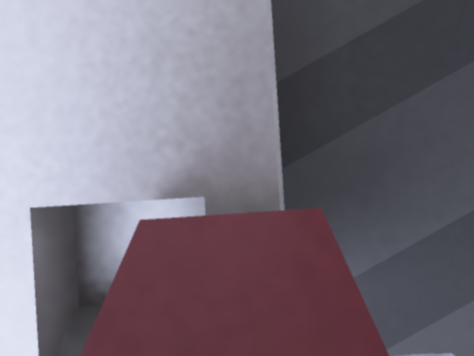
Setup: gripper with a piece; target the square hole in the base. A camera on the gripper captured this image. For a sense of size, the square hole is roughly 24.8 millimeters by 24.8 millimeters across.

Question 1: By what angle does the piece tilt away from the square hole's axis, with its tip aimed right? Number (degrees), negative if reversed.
-0.2

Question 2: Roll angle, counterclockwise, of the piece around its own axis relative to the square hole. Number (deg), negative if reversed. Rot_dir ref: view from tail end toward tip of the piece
0.0

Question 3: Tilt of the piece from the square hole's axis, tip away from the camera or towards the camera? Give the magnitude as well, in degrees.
Away, 1.2 deg

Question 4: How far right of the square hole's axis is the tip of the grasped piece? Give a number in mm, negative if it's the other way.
16

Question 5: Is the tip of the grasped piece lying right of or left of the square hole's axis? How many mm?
Right, 16 mm
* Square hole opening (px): (122, 290)
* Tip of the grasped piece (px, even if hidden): (236, 302)
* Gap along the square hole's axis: 3 mm
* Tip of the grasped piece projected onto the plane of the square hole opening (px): (236, 290)
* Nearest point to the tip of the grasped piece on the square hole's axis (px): (117, 301)
